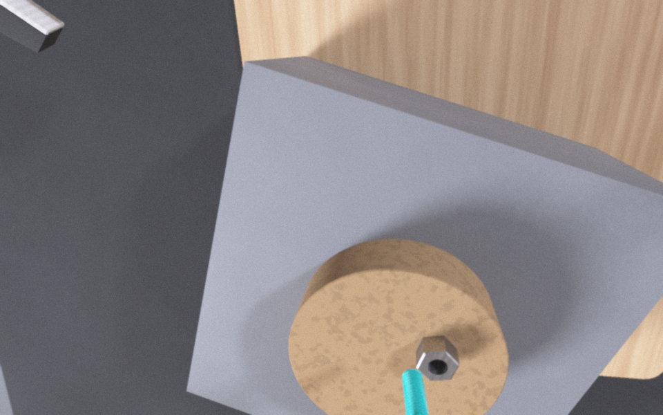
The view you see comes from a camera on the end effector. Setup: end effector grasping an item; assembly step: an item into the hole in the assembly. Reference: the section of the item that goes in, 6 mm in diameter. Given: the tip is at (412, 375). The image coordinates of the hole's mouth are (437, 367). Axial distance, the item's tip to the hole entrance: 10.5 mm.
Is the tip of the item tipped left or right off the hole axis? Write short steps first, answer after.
Tip at (412, 375)
10 mm back along its center line: (416, 404)
If it were straight, that would be at (413, 404)
The difference has a component of 2.8 px right
At about 3.78 px/mm, that's 2.8 / 3.78 = 0.7 mm
Its tail end leans asin(0.7 / 10) = 4° that way, so its tip points left
So: left
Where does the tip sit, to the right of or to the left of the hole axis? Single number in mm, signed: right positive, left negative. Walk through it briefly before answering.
Tip at (412, 375), hole at (437, 367)
Gap along the axis ≈ 10.5 mm
Pushed straight in, it lands at (411, 350)
Its miss has a component of 25.2 px left
Scale that way ≈ 3.21 px/mm
Offset = 25.2 / 3.21 = 7.9 mm
So: -7.9
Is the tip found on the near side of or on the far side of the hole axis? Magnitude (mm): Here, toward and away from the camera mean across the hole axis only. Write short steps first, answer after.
Tip at (412, 375), hole at (437, 367)
Gap along the axis ≈ 10.5 mm
Pushed straight in, it lands at (411, 350)
Its miss has a component of 16.5 px to the near side
Scale that way ≈ 2.47 px/mm
Offset = 16.5 / 2.47 = 6.7 mm
So: near side, 6.7 mm
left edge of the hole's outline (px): (427, 367)
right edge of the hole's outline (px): (448, 367)
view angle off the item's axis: 46 deg
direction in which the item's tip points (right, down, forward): [0.09, -0.38, 0.92]
